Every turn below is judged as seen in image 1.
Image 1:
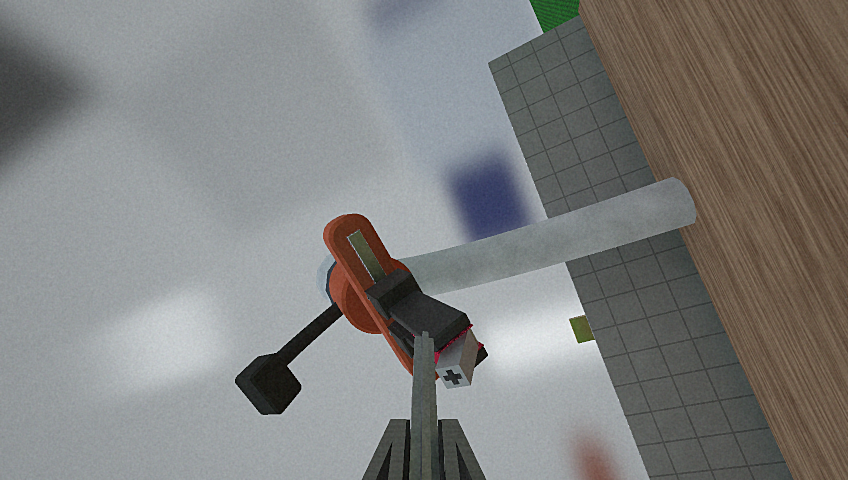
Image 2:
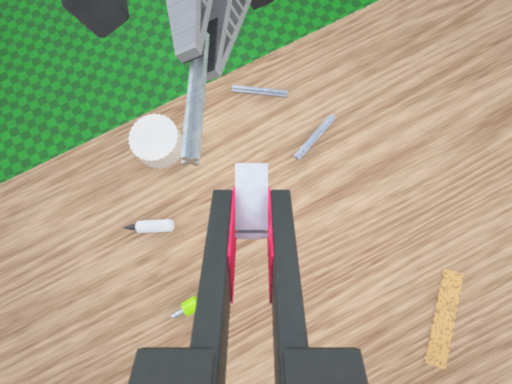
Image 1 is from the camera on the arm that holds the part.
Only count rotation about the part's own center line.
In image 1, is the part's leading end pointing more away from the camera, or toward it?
Away
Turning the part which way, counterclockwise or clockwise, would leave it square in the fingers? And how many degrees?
Counterclockwise, 9°
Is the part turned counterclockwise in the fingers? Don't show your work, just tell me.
No
